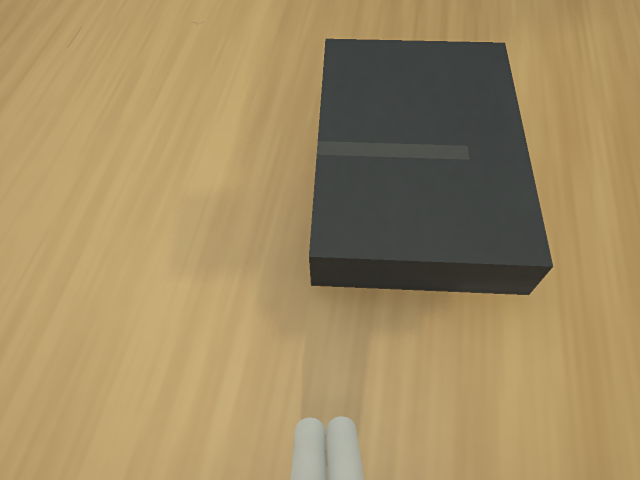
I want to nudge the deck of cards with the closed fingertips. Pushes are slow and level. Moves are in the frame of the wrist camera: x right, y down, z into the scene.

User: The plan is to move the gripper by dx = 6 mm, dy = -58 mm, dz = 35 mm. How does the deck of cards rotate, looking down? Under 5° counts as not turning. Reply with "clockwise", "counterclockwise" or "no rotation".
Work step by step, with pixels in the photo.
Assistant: The push goes from (326, 460) to (347, 197).
In the photo, it goes mostly up.
The center of mass is at (416, 153).
The push's line passes left of the center of mass.
Pushing up, left of the center of mass, turns it clockwise.
Answer: clockwise
